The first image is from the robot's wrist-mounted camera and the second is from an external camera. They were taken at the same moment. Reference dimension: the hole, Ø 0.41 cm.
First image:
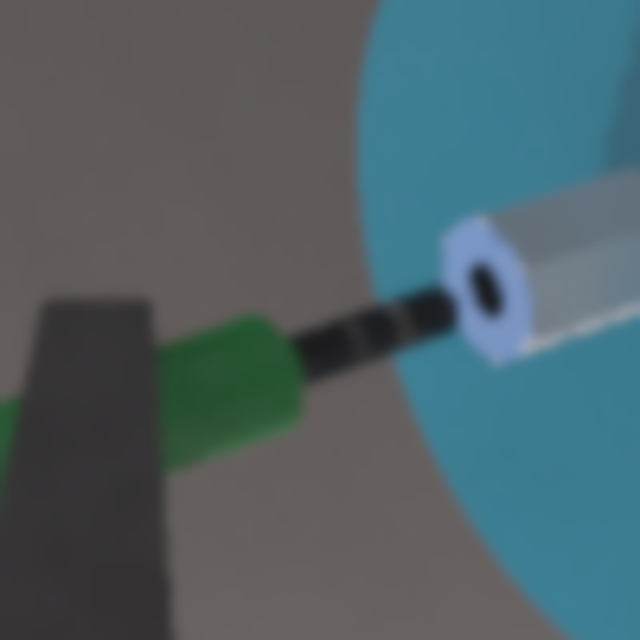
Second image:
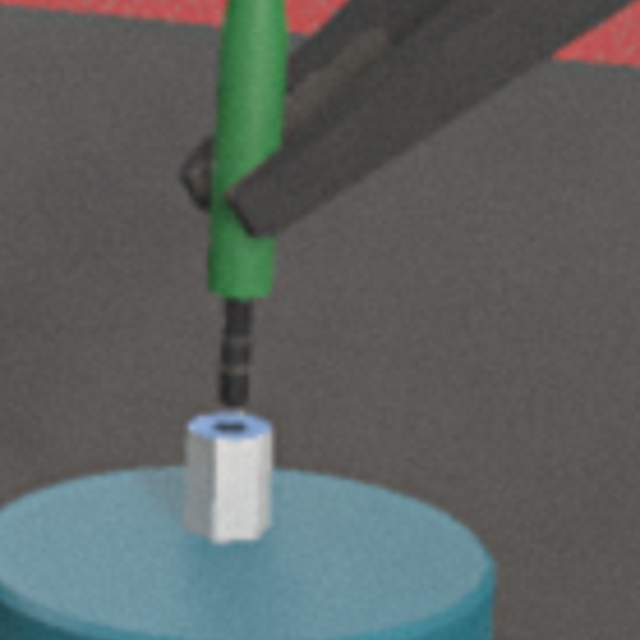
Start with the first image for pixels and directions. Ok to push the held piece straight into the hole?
Yes. It's lined up and straight, so slide it straight in.
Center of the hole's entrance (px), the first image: (487, 290)
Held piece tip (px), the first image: (450, 306)
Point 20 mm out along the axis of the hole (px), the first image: (224, 379)
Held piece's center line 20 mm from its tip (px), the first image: (187, 400)
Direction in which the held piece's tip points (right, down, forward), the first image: [0.83, -0.29, 0.48]
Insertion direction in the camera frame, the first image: [0.84, -0.28, 0.47]
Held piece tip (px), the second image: (232, 403)
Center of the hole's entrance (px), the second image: (230, 427)
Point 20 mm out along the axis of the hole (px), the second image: (236, 263)
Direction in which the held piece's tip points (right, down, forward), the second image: [-0.01, 0.94, 0.33]
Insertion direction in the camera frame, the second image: [0.01, 0.94, 0.34]
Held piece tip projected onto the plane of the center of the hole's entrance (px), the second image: (231, 427)
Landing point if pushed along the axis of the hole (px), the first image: (487, 293)
